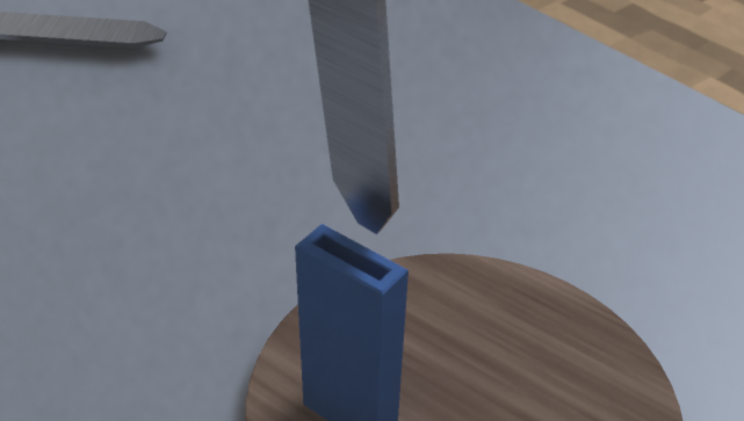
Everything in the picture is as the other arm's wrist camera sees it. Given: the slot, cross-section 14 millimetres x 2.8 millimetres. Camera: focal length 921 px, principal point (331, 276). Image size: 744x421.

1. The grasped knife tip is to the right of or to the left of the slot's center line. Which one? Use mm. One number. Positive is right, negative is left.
+2.9
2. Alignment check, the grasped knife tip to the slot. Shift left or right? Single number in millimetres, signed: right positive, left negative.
-2.9
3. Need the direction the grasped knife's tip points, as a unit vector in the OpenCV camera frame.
[0.10, 0.66, 0.75]
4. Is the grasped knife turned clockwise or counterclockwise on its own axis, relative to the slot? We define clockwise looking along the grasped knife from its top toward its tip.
clockwise
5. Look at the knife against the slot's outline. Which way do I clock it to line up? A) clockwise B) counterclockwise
B
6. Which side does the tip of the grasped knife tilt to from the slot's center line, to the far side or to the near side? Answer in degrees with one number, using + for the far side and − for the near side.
+3.4
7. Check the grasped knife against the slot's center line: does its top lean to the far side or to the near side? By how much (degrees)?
near side, 3.4°
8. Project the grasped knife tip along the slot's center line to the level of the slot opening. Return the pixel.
(368, 232)
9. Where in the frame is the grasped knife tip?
(368, 227)
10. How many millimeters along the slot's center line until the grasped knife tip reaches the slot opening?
1.2 mm
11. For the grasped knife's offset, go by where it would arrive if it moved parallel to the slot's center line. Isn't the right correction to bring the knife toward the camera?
Yes
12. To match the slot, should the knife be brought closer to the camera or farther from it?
Closer
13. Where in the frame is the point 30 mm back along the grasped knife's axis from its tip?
(354, 83)
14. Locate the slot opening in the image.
(350, 256)
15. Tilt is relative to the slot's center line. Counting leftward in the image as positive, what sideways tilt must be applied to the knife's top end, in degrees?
-5.1°
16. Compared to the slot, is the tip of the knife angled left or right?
Right.
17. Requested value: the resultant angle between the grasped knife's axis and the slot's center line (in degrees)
6.2°
